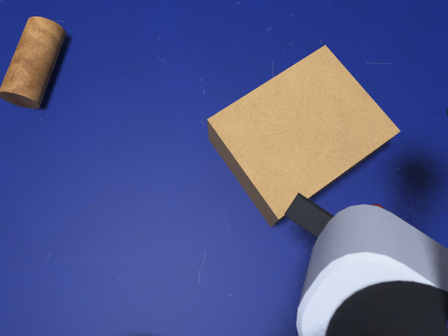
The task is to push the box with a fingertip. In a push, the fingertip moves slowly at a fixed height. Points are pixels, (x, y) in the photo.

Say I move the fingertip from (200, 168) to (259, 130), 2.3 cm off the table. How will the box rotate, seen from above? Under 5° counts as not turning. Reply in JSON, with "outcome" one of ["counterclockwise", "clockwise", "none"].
{"outcome": "clockwise"}
